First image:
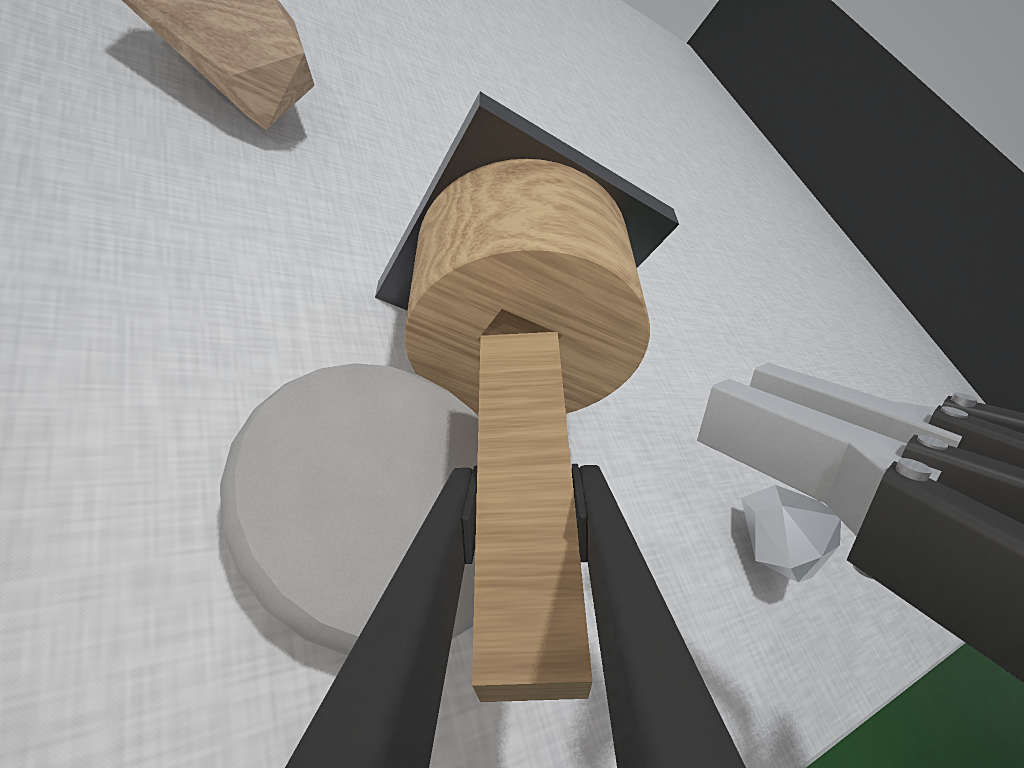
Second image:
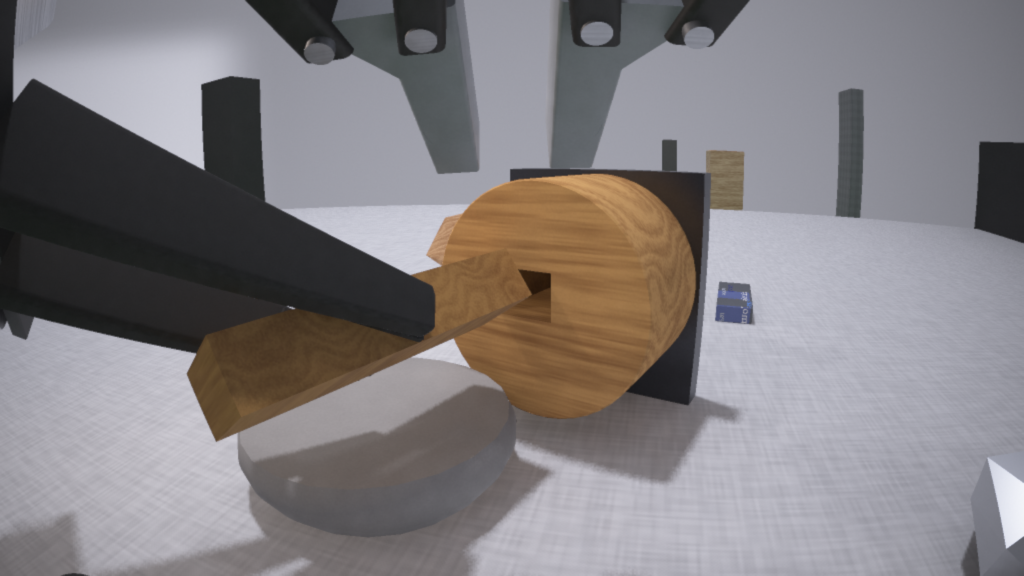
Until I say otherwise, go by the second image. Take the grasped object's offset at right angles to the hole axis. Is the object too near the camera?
No
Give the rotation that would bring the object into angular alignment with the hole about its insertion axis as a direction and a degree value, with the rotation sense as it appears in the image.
clockwise 34.3 deg
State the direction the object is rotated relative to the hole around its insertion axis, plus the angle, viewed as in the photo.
counterclockwise, 34.3°
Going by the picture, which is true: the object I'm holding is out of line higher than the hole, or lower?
higher
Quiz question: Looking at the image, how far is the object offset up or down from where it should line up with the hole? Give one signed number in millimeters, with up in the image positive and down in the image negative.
+4.8 mm
